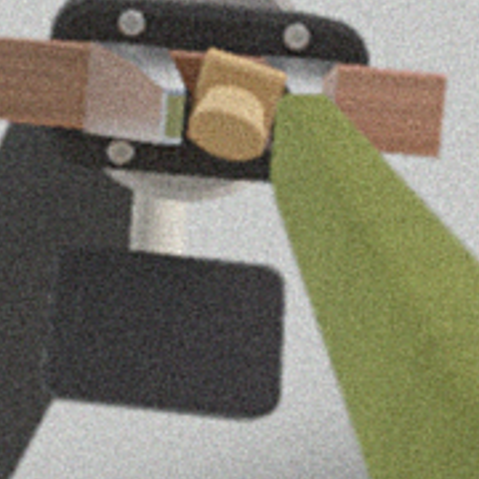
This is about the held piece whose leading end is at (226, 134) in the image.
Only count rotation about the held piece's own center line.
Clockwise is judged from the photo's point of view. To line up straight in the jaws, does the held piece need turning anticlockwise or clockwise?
Anticlockwise

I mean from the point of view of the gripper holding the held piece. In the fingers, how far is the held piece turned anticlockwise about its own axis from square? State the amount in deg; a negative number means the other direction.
+13.3

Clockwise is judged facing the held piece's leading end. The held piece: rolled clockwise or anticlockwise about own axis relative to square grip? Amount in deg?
Clockwise, 13.3°
